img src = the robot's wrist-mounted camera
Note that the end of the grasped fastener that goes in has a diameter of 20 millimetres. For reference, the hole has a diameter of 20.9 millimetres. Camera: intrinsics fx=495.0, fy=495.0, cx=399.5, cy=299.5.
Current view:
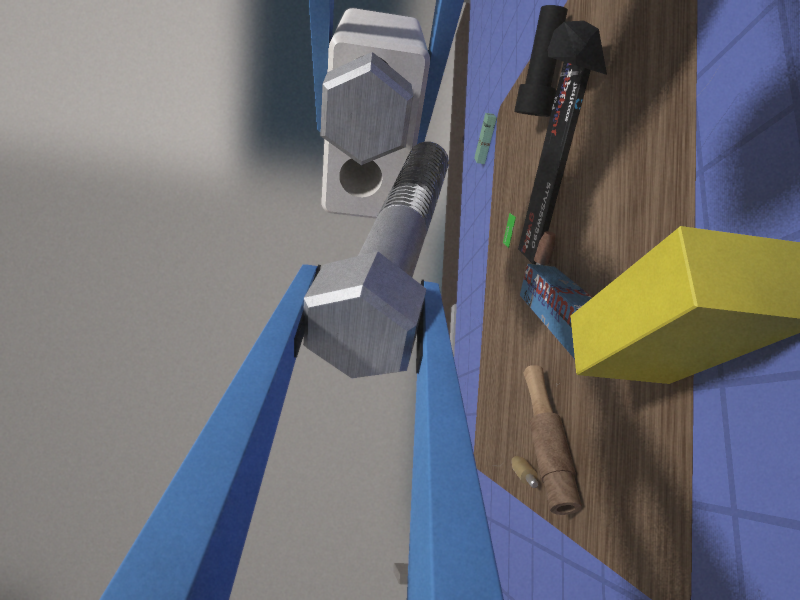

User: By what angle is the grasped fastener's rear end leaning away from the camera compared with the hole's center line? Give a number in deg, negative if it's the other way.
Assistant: 1
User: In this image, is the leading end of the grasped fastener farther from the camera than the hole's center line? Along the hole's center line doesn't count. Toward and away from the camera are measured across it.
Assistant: no
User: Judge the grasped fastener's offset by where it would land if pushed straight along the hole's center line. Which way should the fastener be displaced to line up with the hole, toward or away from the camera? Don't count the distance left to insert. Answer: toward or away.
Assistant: away
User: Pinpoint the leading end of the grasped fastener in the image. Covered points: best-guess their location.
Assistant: (428, 161)
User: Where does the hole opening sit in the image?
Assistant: (360, 177)
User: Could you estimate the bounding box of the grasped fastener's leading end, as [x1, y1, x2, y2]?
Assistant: [409, 142, 447, 178]
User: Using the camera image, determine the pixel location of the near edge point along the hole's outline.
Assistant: (359, 156)
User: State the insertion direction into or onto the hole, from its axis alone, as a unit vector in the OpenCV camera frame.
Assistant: [-0.02, -0.61, 0.79]
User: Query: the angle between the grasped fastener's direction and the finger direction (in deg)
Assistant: 9
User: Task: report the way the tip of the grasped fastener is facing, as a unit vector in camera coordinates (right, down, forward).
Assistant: [0.20, -0.60, 0.77]
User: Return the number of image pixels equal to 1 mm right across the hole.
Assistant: 2.1
